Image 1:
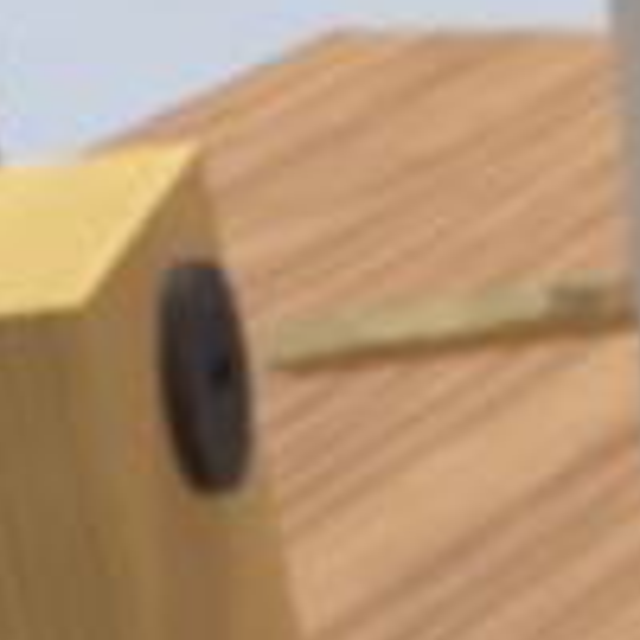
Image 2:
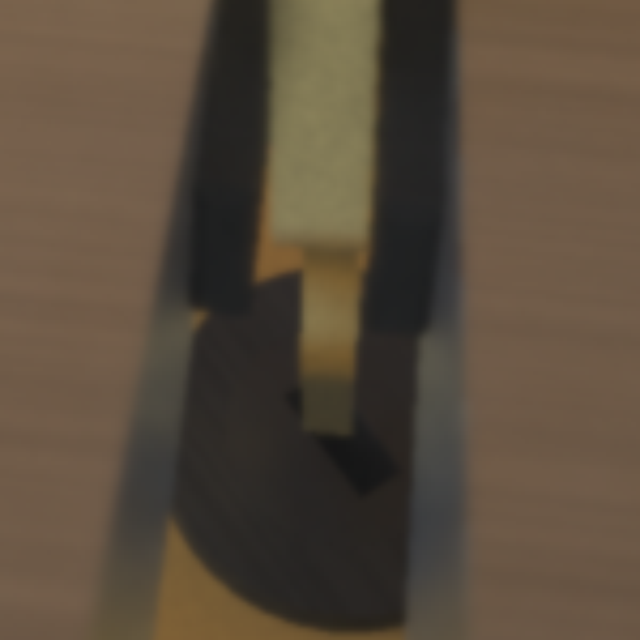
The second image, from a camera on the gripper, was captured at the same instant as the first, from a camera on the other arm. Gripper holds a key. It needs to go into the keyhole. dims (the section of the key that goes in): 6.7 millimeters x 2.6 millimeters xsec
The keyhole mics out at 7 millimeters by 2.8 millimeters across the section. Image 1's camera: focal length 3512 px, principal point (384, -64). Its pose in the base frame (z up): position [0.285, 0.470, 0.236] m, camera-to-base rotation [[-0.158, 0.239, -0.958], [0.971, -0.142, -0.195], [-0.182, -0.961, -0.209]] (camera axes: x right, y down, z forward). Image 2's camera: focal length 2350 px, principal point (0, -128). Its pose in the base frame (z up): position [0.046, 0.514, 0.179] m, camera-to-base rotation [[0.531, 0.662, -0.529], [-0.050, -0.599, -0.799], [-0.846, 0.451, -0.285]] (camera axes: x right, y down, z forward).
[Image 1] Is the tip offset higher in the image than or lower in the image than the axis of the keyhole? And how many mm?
1.2 mm higher
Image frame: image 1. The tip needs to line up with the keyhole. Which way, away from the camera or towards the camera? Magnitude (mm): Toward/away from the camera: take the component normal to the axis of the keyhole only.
0.4 mm away
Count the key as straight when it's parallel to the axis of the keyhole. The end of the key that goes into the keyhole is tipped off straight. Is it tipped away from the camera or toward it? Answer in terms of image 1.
toward
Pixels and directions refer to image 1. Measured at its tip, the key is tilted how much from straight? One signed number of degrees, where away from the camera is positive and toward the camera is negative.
-6°
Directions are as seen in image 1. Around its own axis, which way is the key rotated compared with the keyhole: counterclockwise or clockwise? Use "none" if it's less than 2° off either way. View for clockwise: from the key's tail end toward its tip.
Clockwise
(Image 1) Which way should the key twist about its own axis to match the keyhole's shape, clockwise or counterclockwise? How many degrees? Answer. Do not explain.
41° counterclockwise
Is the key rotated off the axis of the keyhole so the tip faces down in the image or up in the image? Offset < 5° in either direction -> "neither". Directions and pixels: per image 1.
neither
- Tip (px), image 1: (262, 354)
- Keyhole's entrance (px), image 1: (220, 374)
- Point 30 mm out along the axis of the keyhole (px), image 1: (564, 333)
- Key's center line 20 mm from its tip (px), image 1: (493, 322)
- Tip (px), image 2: (328, 415)
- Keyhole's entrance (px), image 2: (342, 433)
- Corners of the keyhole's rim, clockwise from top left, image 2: (283, 396), (324, 369), (403, 471), (361, 499)
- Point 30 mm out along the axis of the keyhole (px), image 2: (392, 161)
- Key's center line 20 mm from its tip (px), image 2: (334, 204)
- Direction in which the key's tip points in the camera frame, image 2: [0.09, 0.67, 0.74]
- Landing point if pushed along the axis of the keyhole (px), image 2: (323, 445)
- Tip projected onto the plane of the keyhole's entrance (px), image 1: (218, 360)
